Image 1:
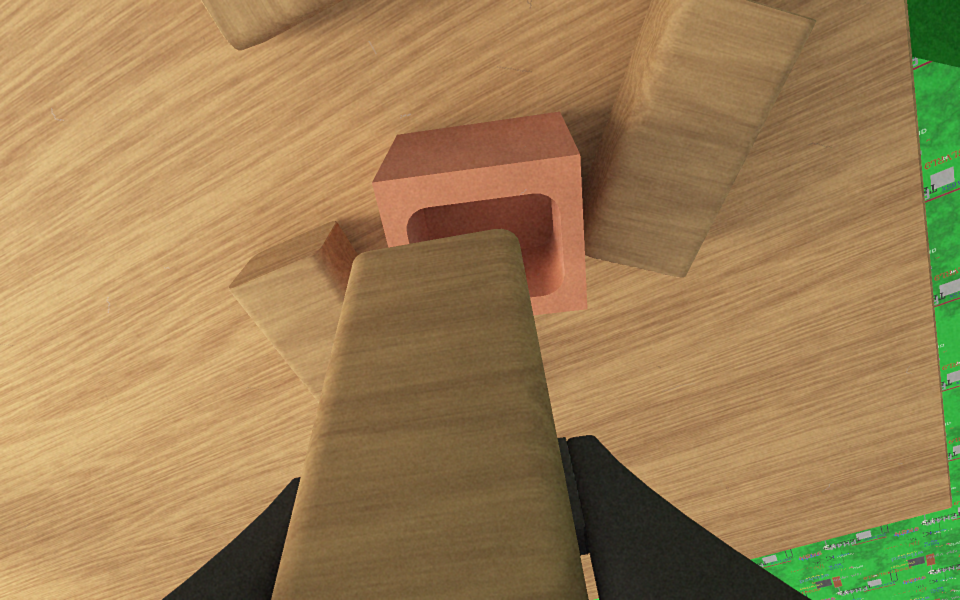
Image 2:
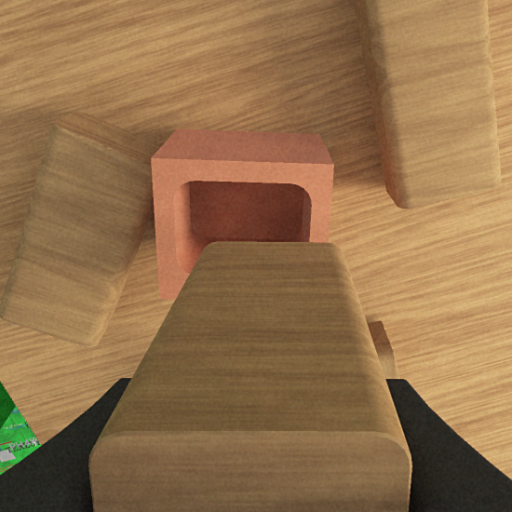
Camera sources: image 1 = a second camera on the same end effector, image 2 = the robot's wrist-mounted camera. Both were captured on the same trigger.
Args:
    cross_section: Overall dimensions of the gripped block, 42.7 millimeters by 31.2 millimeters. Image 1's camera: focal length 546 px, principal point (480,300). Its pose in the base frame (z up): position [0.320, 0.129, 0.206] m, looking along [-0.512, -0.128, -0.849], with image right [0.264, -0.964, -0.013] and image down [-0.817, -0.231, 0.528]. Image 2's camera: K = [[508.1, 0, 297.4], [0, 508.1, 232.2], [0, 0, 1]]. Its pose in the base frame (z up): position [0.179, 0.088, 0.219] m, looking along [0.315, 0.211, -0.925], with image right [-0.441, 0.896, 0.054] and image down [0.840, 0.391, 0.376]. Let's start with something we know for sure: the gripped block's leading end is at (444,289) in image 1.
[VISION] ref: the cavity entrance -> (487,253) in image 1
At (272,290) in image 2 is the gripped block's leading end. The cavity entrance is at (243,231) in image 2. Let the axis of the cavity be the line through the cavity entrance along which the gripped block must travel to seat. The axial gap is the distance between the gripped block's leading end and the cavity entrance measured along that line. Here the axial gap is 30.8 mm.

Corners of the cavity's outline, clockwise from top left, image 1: (401,210), (558,190), (566,293), (424,309)
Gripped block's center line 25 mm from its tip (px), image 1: (443,355)
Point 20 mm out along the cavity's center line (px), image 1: (487,285)
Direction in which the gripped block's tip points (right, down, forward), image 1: [-0.05, -0.62, 0.79]
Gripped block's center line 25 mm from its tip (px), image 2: (269,327)
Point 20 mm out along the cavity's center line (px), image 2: (240,254)
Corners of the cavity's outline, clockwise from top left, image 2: (172,179), (313,184), (307,277), (176,275)
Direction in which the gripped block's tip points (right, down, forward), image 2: [-0.01, -0.26, 0.96]
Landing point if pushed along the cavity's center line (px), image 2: (272,249)
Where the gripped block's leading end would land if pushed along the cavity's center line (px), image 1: (450,238)
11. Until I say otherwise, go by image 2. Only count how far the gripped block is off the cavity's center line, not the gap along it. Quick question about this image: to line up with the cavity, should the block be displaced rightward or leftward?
It should be displaced leftward.
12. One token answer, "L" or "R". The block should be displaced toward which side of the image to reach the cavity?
L
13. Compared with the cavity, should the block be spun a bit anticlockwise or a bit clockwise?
clockwise
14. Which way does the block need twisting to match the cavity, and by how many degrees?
Clockwise, 2°
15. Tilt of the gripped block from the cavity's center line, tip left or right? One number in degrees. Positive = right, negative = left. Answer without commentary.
3
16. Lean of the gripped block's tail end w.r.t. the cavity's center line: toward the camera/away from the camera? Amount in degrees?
Toward, 7 degrees
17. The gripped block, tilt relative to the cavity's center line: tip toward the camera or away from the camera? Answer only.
Away
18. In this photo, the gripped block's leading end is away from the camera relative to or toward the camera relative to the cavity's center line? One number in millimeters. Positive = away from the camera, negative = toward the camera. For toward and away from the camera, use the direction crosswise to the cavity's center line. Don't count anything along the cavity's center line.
6.6
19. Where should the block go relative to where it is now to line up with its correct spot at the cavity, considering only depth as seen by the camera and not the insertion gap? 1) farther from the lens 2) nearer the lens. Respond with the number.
2
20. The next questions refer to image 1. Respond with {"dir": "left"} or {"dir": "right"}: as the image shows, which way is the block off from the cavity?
{"dir": "left"}
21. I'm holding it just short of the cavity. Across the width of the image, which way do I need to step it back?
To the right.
